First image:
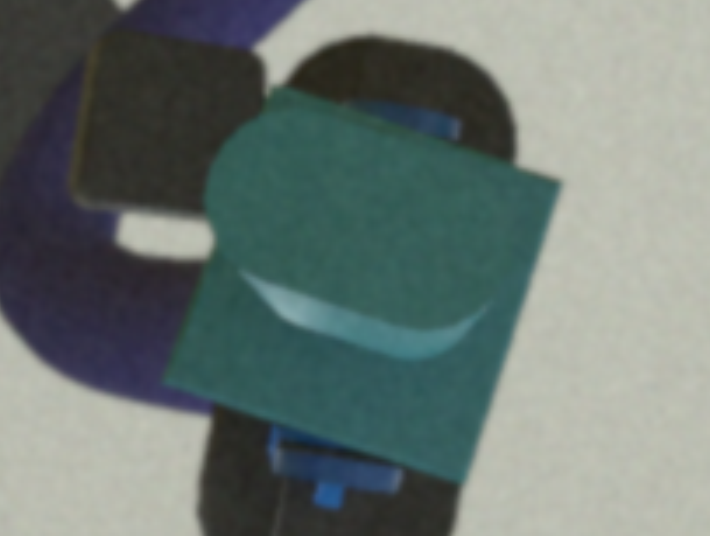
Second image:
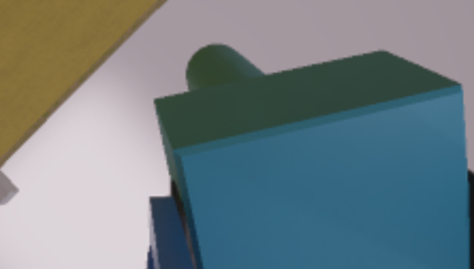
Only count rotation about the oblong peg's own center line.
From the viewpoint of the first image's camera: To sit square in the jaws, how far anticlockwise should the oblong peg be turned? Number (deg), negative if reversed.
9

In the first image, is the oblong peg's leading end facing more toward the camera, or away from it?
toward

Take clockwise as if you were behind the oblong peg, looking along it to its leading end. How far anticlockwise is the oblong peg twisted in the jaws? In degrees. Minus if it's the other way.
9
